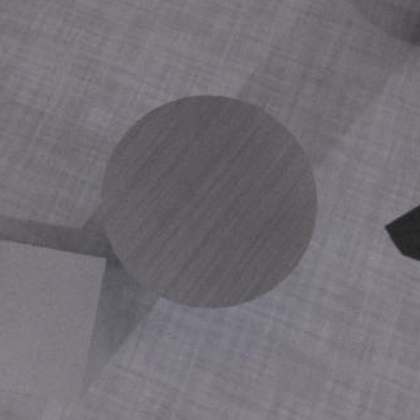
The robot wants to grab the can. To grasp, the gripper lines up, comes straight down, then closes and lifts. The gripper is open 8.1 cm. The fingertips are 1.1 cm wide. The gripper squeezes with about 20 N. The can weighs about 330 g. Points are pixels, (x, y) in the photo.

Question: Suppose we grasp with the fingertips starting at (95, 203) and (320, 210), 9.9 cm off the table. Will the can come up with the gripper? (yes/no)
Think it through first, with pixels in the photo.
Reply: Way in: clear.
The fingers overlap it by 2.3 cm from their tips.
Width at the pads: 6.5 cm
Once gripped, the pads press on it head-on.
Weight: about 330 g
Center of mass: (198, 220), 0.1 cm horizontally from the middle of where it's gripped
The pads can hold that.
Answer: yes
